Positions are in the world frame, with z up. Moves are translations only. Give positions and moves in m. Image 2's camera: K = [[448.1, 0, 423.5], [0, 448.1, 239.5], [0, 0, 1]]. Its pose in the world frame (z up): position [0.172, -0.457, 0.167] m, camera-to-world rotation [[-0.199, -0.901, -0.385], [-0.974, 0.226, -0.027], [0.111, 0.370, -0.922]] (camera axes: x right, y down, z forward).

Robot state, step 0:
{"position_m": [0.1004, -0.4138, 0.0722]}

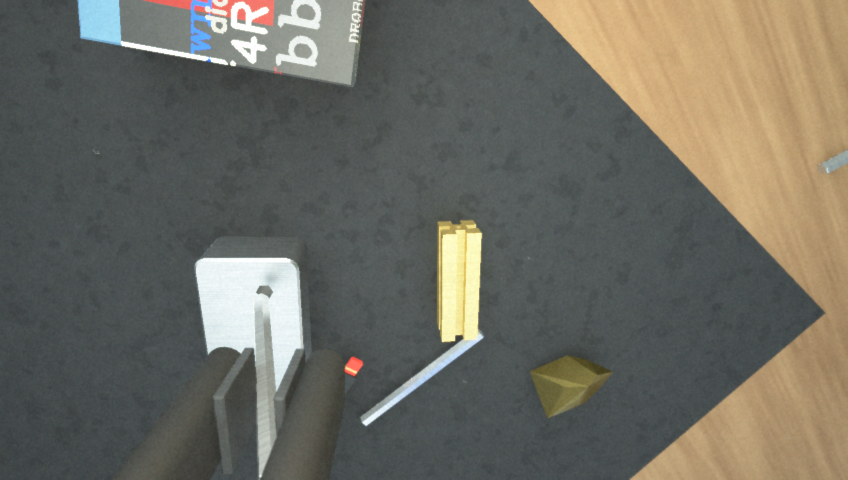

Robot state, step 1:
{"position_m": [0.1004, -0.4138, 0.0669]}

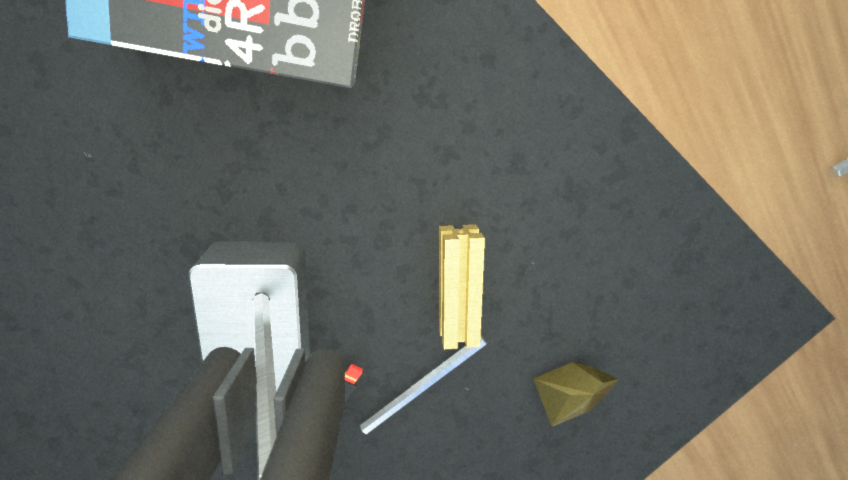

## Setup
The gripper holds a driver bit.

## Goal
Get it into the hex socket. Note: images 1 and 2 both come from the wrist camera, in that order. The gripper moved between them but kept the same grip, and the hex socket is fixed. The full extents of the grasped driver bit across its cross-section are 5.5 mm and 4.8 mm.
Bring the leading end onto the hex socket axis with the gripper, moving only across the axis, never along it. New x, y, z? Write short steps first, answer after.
Now at [0.1004, -0.4138, 0.0669]
Move by [-0.0010, 0.0006, 0.0000]
x: 0.1004 - 0.0010 = 0.0994
y: -0.4138 + 0.0006 = -0.4132
z: 0.0669 + 0.0000 = 0.0669
=> [0.0994, -0.4132, 0.0669]
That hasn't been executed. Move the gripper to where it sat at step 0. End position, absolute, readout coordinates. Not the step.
[0.1004, -0.4138, 0.0722]
